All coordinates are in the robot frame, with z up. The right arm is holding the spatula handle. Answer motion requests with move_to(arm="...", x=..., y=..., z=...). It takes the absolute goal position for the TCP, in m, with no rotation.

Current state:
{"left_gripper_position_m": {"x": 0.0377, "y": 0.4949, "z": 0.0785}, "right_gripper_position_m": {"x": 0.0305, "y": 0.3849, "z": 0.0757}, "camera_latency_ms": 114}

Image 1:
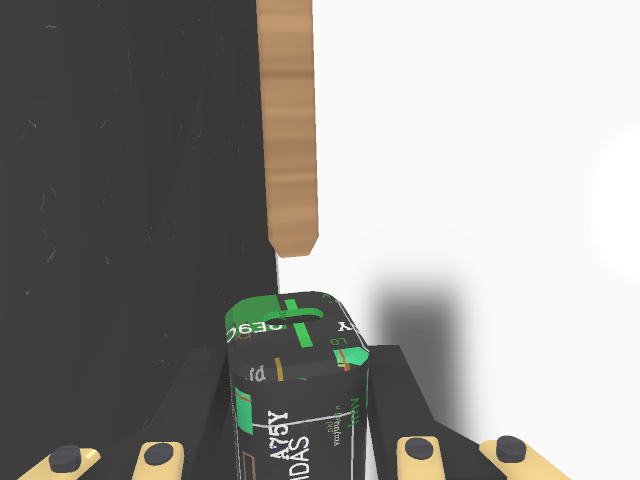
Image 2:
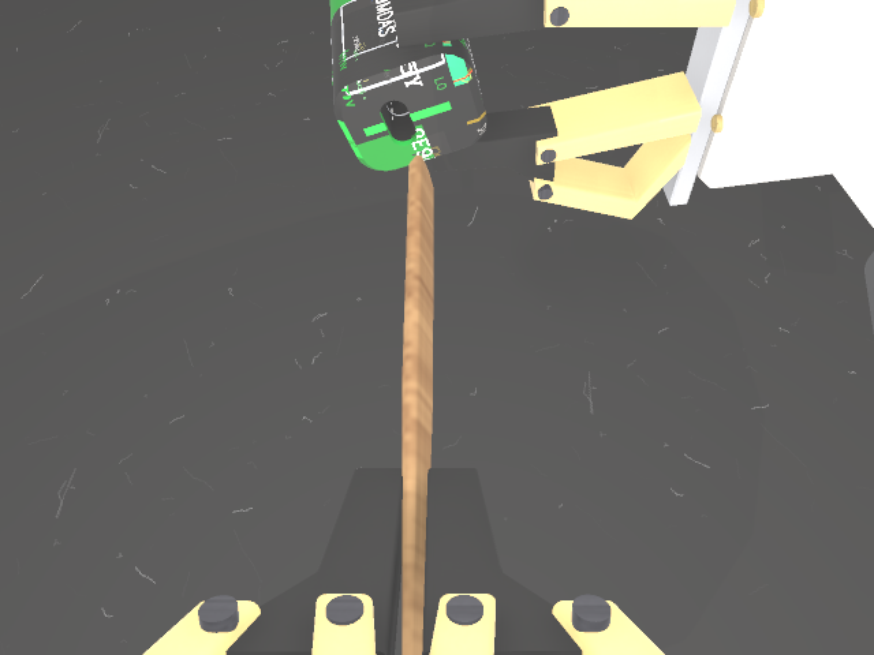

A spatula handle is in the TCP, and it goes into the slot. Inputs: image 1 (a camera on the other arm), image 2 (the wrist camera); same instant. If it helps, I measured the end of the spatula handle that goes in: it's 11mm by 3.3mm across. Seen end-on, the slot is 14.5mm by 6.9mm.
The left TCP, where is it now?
{"x": 0.0377, "y": 0.4949, "z": 0.0785}
